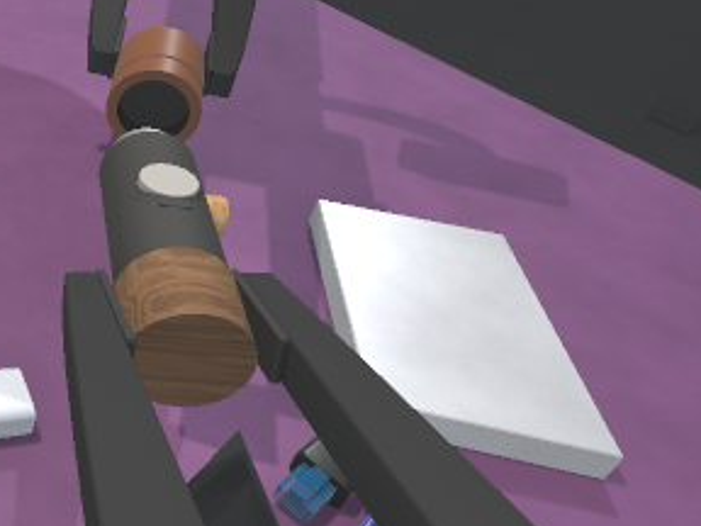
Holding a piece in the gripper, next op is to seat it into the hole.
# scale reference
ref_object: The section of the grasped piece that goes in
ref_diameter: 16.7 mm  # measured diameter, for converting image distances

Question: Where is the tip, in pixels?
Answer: (143, 156)
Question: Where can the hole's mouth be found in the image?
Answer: (152, 111)
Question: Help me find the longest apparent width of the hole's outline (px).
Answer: 73
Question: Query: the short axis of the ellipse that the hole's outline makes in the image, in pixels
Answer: 61
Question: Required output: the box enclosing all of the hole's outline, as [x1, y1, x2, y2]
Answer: [117, 80, 189, 141]
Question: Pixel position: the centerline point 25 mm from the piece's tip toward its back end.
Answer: (156, 218)
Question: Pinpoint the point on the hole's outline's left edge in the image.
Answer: (117, 106)
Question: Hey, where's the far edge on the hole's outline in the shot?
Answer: (147, 140)
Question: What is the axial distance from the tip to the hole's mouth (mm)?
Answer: 28.4
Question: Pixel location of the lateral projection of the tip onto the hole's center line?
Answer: (143, 170)
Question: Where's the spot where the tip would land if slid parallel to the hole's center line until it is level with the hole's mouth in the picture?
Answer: (153, 98)
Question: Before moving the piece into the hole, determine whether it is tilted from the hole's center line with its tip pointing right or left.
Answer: Left
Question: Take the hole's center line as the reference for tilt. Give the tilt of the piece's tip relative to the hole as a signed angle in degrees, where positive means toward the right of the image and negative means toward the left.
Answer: -11.4°
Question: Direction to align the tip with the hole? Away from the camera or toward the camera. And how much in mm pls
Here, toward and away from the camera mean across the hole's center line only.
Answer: 4.0 mm away
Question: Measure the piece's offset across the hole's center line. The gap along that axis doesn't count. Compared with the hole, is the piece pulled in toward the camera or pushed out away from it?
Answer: Pulled in
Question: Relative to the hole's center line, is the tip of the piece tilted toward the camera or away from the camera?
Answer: Away
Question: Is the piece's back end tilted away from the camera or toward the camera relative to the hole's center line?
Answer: Toward
